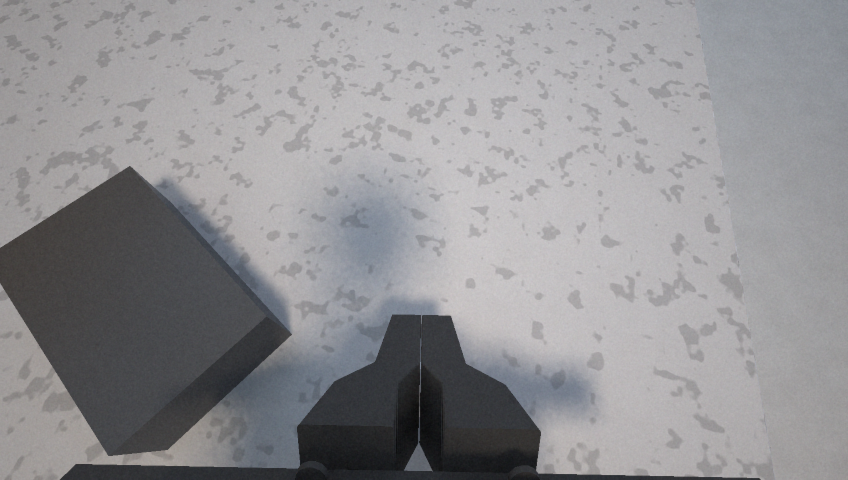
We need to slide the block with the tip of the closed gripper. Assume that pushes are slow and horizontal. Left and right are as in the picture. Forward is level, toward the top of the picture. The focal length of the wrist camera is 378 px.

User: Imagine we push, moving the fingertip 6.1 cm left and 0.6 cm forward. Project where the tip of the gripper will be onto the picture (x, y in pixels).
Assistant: (219, 328)

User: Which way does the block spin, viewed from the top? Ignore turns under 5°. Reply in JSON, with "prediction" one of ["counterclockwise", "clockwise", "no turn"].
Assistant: {"prediction": "no turn"}
